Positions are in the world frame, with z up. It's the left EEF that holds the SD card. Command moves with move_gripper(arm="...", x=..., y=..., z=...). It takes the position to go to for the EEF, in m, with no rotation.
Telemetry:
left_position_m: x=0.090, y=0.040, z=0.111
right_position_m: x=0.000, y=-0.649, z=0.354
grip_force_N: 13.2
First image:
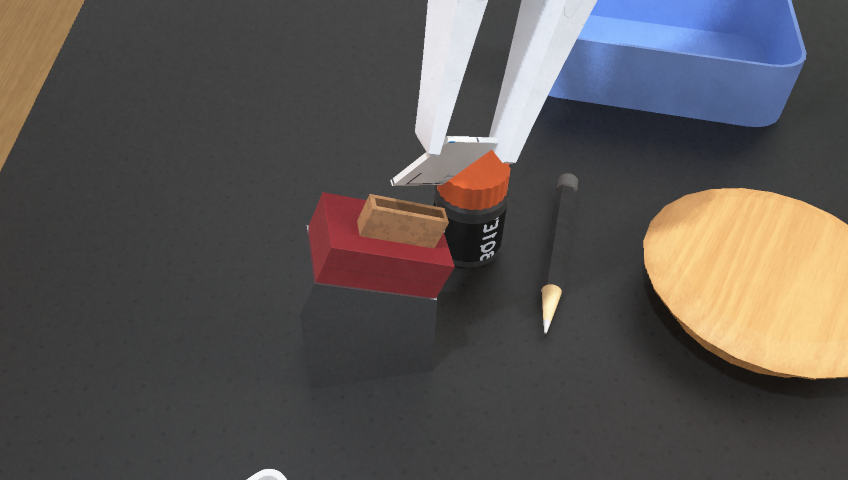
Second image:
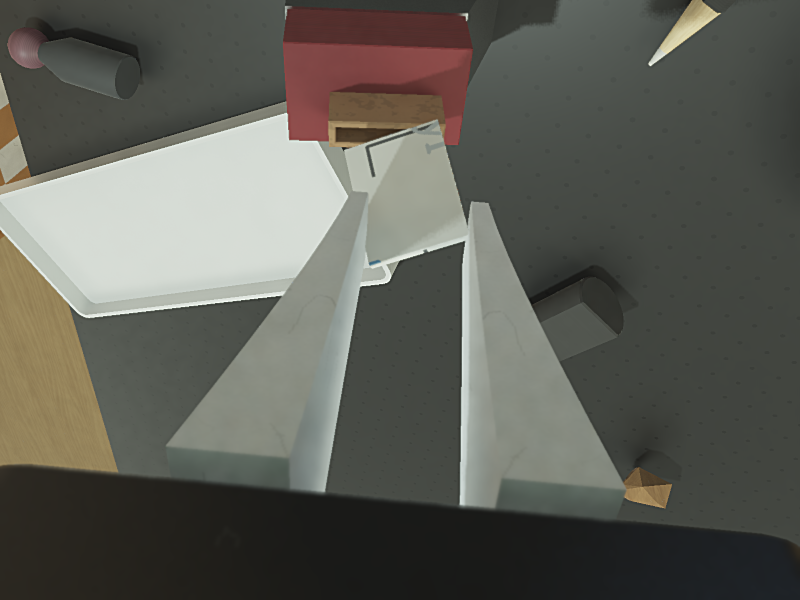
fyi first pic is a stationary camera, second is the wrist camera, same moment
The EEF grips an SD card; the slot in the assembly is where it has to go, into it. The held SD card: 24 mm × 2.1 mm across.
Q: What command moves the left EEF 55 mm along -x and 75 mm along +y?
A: move_gripper(arm="left", x=0.035, y=0.115, z=0.111)
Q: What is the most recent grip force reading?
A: 13.2 N
